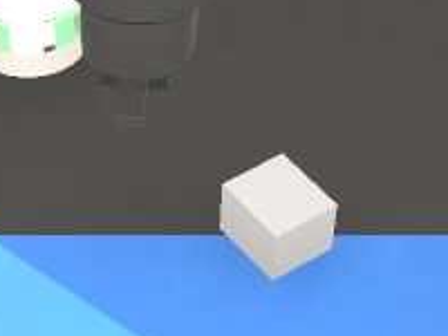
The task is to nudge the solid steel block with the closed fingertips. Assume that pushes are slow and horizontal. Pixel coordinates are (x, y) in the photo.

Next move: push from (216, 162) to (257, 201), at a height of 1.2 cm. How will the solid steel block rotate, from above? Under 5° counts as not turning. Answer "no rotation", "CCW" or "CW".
no rotation
